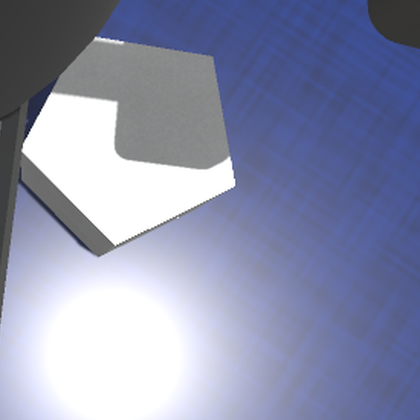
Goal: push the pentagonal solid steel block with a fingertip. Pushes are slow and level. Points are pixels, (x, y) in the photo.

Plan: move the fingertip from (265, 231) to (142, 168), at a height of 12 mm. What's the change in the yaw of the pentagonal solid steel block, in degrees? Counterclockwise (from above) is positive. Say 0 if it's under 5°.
0
